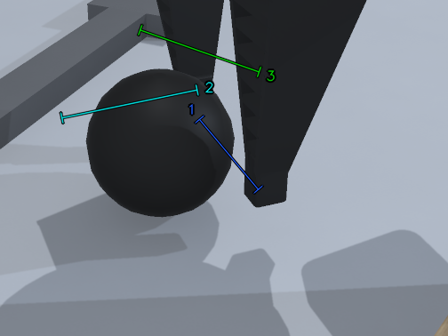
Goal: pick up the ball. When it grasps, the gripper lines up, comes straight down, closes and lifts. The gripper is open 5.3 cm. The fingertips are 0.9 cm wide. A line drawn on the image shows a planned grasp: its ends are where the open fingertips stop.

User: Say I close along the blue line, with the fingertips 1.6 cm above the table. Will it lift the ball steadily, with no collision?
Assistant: No
